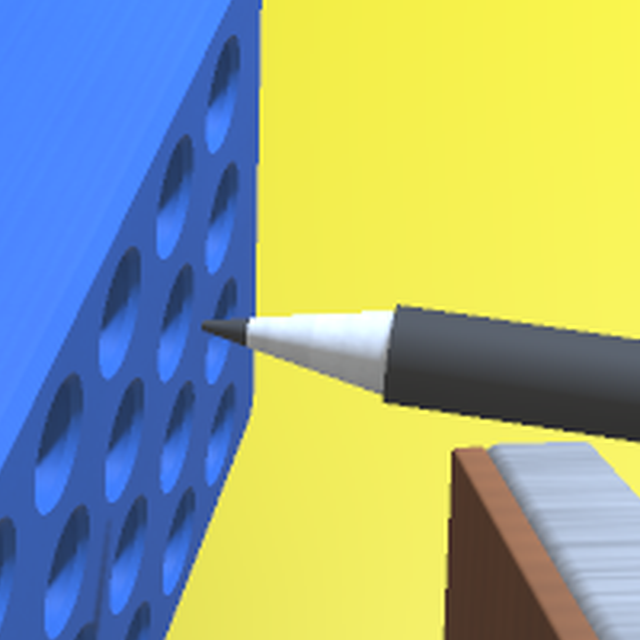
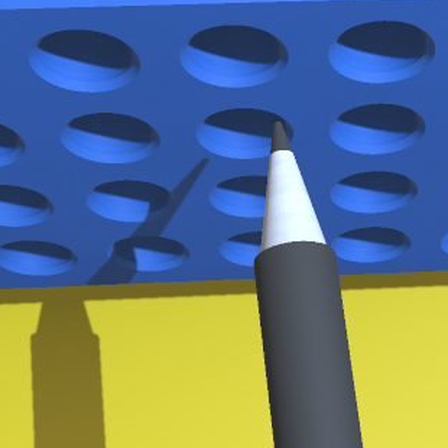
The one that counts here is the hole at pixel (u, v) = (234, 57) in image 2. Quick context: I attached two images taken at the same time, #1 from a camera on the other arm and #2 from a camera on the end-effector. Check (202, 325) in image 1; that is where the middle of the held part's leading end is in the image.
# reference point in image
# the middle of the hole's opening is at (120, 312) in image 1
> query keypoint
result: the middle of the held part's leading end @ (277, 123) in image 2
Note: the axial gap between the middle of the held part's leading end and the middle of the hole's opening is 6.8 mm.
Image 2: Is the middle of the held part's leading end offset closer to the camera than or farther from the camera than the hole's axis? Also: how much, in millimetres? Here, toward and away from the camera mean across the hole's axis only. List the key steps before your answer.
Image 2: leading end at (277, 123), hole at (234, 57)
Image 1: leading end at (202, 325), hole at (120, 312)
Let g be the gap along the axis, d the offset away from image 2's camera, and s the offset to the right in image 2
s ≈ 5.0 mm
In image 2 it looks 7.9 mm out along the axis: 0.82 g + 0.57 d - 0.01 s = 7.9
In image 1 it looks -0.4 mm across the axis (down is positive): 0.74 d - 0.68 s = -0.4
Solving: g = 6.9 mm, d = 4.1 mm
So: 4.1 mm farther
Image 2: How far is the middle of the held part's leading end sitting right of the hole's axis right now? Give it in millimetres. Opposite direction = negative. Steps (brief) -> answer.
Leading end at (277, 123), hole at (234, 57)
Gap along the axis ≈ 6.8 mm
Pushed straight in, it lands at (275, 76)
Its miss has a component of 41.0 px right
Scale that way ≈ 8.17 px/mm
Offset = 41.0 / 8.17 = 5.0 mm
So: 5.0
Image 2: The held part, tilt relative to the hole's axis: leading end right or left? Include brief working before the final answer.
Leading end at (277, 123)
30 mm back along its center line: (306, 350)
If it were straight, that would be at (284, 351)
The difference has a component of 21.4 px right
At about 8.83 px/mm, that's 21.4 / 8.83 = 2.4 mm
Its tail end leans asin(2.4 / 30) = 5° that way, so its leading end points left
So: Left
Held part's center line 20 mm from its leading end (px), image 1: (405, 355)
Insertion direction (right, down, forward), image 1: [-0.94, -0.18, 0.28]
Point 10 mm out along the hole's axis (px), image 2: (235, 128)
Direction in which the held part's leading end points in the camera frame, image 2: [-0.14, -0.92, 0.37]
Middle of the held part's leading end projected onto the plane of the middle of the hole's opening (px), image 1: (137, 311)
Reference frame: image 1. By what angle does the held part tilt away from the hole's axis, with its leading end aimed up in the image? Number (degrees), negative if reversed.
-3
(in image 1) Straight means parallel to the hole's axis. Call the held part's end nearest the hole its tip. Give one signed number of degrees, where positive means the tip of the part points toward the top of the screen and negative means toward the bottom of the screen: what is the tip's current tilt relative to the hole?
-3
